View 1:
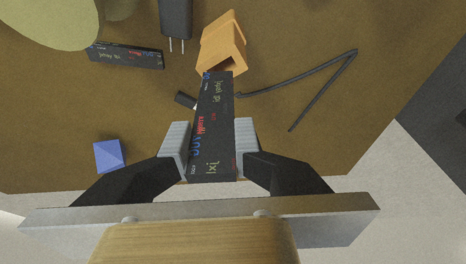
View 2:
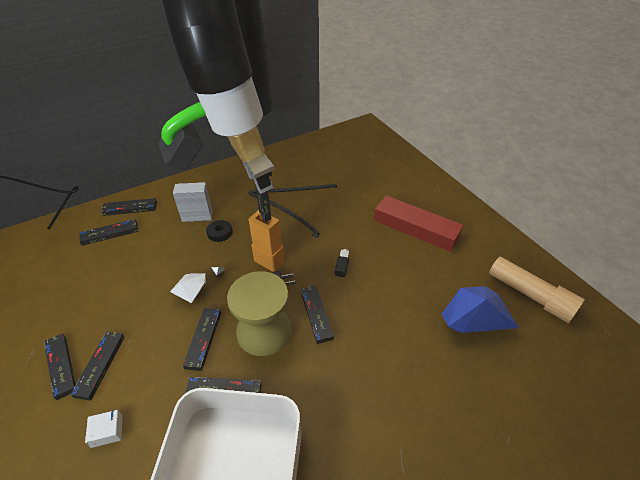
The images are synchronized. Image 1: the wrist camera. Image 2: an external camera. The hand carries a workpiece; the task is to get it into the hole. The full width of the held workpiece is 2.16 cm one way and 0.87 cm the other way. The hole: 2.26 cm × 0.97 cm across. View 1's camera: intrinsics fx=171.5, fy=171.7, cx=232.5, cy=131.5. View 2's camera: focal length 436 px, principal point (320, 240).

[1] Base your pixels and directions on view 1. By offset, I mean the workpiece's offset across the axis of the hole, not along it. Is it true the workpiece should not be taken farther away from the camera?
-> Yes
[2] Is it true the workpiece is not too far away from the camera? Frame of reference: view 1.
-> No
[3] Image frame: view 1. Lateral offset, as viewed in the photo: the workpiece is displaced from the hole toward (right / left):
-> Left
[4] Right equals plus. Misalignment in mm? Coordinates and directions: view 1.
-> -2 mm
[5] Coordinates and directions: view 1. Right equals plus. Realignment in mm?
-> 2 mm
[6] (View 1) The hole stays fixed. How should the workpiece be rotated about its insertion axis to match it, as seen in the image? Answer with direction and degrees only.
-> counterclockwise 28 degrees
